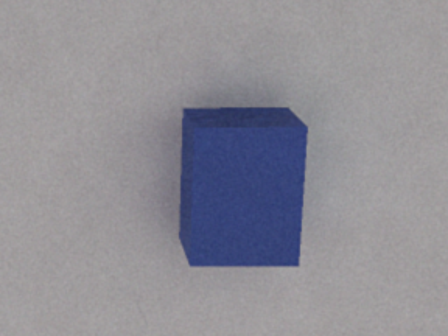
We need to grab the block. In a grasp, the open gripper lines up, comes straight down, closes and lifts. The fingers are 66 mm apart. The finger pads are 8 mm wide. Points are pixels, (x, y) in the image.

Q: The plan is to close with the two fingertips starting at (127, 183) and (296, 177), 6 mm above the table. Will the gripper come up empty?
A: No
